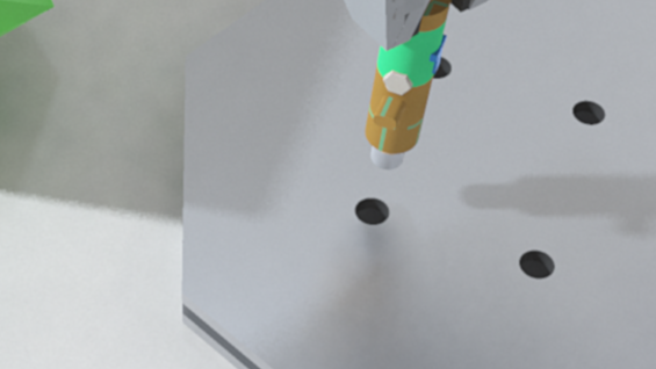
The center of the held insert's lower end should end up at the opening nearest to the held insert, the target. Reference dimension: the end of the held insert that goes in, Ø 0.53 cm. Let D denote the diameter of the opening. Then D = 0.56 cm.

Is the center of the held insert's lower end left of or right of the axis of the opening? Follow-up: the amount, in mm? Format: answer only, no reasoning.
0.9 mm right
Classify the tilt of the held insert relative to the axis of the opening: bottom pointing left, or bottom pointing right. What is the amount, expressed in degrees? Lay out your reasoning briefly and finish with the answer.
Bottom at [386, 158]
20 mm back along its center line: [405, 68]
If it were straight, that would be at [401, 70]
The difference has a component of 3.3 px right
At about 6.73 px/mm, that's 3.3 / 6.73 = 0.5 mm
Its top leans asin(0.5 / 20) = 1° that way, so its bottom points left
Answer: 1 degree left
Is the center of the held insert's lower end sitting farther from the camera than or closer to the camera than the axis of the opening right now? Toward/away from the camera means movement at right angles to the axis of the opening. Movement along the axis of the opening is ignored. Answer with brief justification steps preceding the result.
Bottom at [386, 158], opening at [372, 211]
Gap along the axis ≈ 9.8 mm
Pushed straight in, it lands at [380, 196]
Its miss has a component of 16.3 px farther from the camera
Scale that way ≈ 4.68 px/mm
Offset = 16.3 / 4.68 = 3.5 mm
Answer: farther
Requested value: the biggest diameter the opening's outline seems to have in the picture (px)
34
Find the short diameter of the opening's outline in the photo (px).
26
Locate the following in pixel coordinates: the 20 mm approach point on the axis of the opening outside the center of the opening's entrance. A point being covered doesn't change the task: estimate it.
[385, 130]
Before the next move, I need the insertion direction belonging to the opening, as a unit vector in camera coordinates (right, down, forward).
[-0.02, 0.56, 0.83]
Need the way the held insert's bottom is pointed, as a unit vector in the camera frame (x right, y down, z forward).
[-0.05, 0.58, 0.82]
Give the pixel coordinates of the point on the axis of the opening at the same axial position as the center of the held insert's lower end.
[378, 173]
